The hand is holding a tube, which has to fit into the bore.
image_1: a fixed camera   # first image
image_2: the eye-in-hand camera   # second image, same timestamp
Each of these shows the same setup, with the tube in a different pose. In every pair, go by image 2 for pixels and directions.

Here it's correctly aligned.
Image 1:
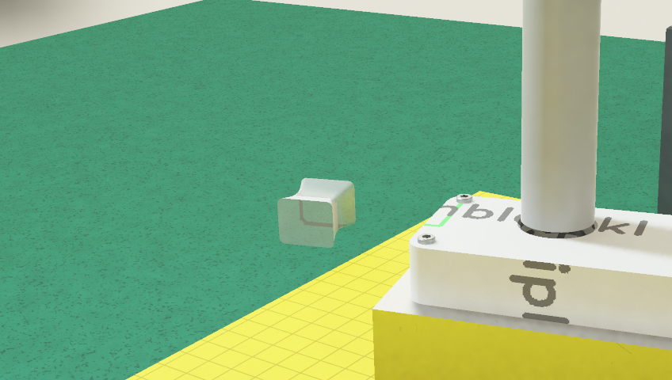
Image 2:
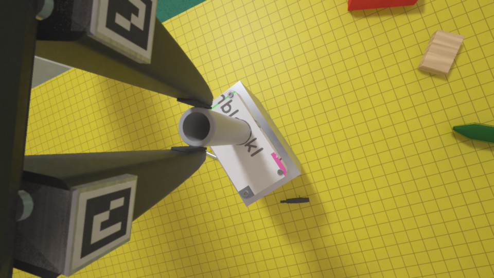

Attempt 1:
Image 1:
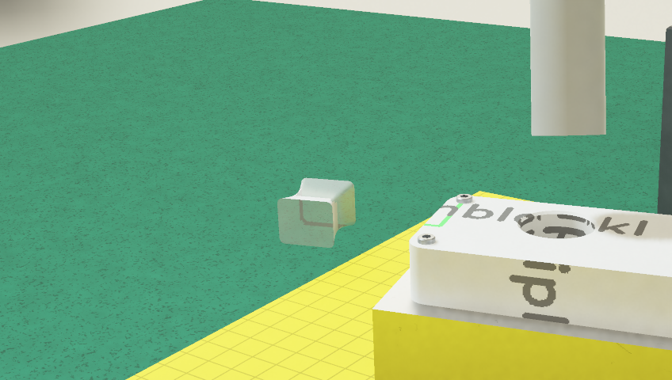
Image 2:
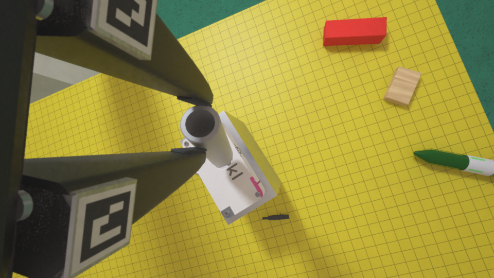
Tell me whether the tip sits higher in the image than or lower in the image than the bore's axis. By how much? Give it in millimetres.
higher, 2.9 mm

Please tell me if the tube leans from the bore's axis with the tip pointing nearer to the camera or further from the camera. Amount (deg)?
further, 11 degrees

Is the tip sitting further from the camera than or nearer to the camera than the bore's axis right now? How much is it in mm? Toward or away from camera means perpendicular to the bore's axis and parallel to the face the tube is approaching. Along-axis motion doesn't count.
nearer, 7.7 mm

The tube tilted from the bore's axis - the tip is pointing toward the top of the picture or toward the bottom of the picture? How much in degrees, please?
down, 12 degrees
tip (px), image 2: (220, 154)
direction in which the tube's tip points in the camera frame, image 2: [0.02, 0.27, 0.96]

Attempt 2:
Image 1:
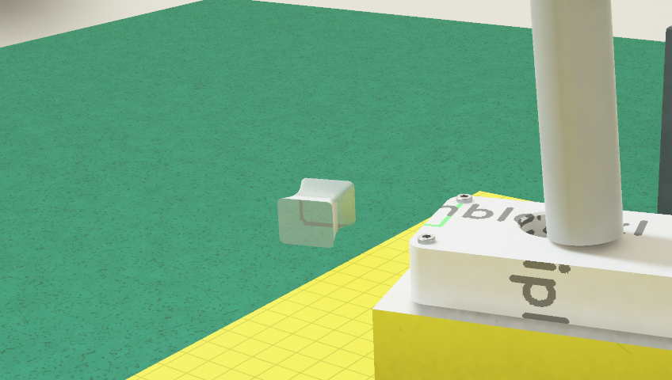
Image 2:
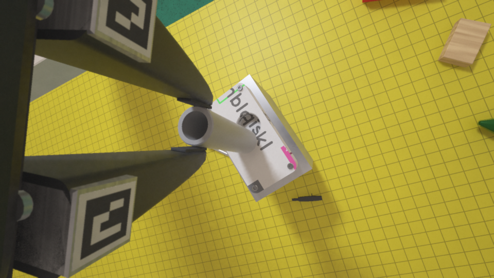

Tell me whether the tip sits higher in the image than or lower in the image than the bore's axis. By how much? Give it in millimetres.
lower, 14.8 mm

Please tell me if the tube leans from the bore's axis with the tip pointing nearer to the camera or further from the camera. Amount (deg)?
nearer, 2 degrees

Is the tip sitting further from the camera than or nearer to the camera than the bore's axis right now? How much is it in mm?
further, 0.8 mm

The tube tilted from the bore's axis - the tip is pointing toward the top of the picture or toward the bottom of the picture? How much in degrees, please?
down, 5 degrees
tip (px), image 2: (245, 141)
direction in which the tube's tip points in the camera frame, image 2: [0.31, 0.11, 0.95]
